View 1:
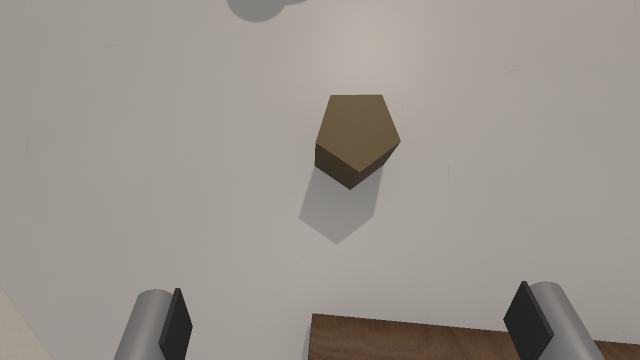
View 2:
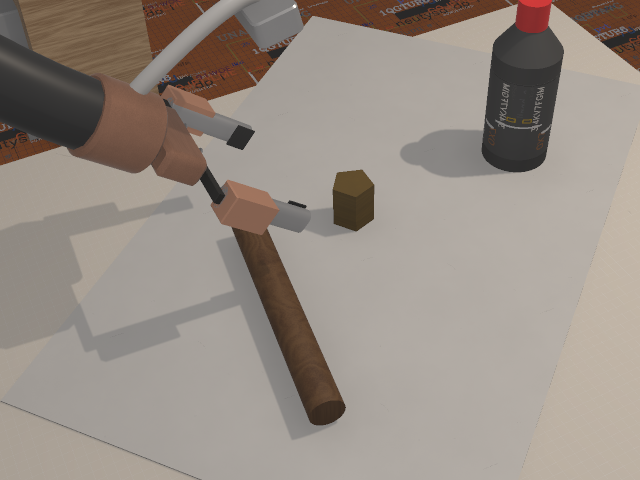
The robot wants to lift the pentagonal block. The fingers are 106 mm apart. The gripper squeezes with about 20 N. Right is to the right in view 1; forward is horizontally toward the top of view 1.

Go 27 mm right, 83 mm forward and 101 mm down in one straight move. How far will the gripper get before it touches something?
About 85 mm
